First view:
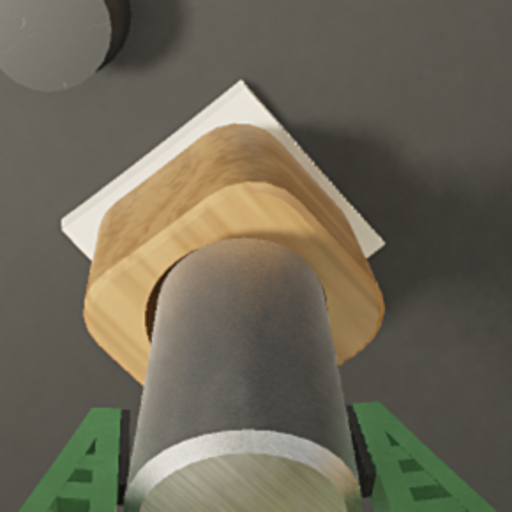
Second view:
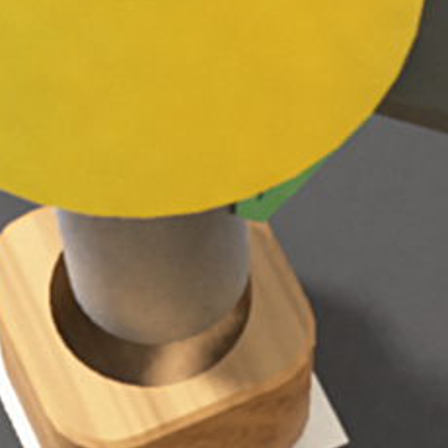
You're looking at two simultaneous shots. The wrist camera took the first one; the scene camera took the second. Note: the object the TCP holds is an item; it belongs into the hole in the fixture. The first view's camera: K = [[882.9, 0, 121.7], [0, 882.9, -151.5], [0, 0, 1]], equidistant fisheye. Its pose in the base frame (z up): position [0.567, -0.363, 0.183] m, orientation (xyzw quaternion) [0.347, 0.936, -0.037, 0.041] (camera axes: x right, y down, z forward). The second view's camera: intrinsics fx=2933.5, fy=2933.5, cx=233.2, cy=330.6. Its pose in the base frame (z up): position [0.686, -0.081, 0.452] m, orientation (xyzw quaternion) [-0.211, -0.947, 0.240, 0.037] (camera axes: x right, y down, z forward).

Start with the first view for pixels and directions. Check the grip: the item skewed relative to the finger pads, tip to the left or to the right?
right

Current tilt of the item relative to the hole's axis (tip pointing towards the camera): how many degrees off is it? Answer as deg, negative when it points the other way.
-1

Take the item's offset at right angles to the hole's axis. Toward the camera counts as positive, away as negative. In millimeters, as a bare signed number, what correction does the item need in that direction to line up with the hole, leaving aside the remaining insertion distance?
-4

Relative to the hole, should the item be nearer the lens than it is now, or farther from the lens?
Farther

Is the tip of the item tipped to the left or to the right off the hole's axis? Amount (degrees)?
3 deg right

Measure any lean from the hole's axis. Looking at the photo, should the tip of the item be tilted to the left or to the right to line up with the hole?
To the left.
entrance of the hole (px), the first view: [236, 318]
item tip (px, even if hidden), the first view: [241, 304]
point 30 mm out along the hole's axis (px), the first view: [248, 415]
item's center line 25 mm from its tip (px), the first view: [242, 383]
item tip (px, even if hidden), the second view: [160, 267]
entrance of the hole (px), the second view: [150, 293]
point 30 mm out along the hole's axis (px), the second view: [145, 211]
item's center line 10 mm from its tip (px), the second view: [155, 239]
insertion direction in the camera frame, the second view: [0.00, 0.41, 0.91]
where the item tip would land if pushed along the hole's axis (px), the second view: [160, 272]
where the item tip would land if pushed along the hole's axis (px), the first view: [240, 299]

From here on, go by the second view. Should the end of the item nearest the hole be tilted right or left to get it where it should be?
left

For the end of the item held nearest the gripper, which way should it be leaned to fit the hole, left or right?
right
